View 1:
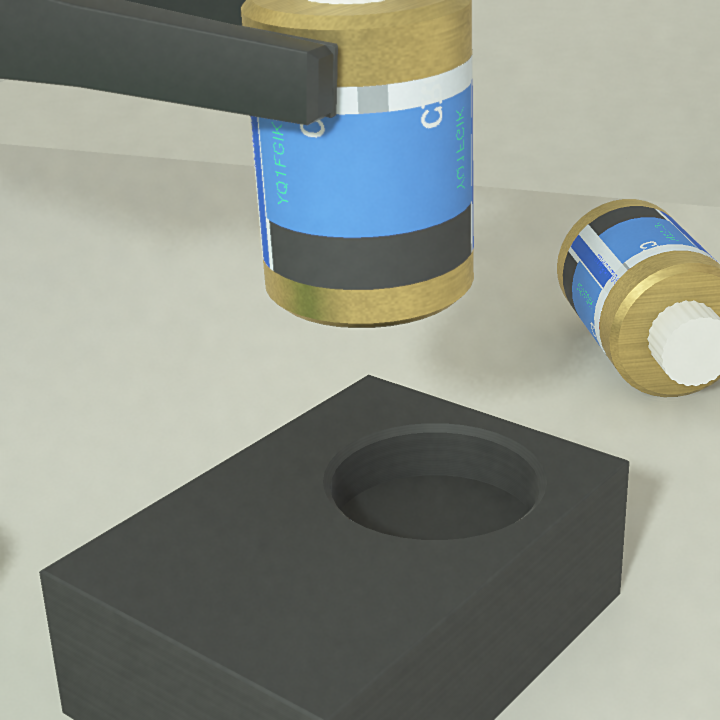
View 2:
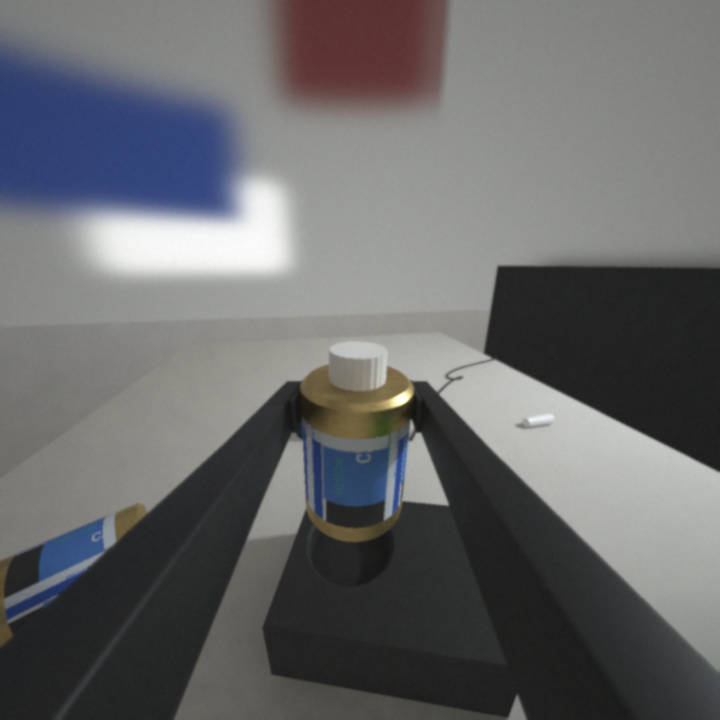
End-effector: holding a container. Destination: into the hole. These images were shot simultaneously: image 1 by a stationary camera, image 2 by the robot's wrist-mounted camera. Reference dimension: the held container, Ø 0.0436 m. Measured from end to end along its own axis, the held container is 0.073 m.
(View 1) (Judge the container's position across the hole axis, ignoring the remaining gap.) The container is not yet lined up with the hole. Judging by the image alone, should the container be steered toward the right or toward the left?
Toward the right

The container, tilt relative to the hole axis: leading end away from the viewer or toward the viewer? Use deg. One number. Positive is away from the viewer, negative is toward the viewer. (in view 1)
1.5

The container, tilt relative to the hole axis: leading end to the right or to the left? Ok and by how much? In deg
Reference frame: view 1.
0.9° right

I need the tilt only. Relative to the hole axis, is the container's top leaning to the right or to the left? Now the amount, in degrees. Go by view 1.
0.9° left

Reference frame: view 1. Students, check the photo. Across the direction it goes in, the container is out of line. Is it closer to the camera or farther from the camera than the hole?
Farther

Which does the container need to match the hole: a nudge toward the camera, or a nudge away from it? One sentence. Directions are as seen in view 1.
It needs a nudge toward the camera.
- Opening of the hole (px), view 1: [434, 477]
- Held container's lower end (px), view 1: [369, 286]
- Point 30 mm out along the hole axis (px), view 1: [433, 355]
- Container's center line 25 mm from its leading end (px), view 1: [364, 172]
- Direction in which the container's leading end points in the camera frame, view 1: [0.05, 0.88, 0.46]
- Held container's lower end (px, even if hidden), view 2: [353, 499]
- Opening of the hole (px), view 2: [350, 539]
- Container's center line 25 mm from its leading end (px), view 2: [355, 455]
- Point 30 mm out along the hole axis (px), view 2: [350, 498]
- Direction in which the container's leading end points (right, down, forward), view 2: [-0.03, 0.94, 0.33]
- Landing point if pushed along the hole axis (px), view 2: [354, 565]
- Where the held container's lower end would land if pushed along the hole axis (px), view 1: [374, 466]

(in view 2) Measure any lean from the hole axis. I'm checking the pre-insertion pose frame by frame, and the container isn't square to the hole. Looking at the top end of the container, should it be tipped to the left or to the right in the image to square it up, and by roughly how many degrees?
To the left, about 1.8°

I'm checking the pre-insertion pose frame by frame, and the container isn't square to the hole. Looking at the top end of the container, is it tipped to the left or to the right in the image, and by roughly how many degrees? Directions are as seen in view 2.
To the right, about 1.8°
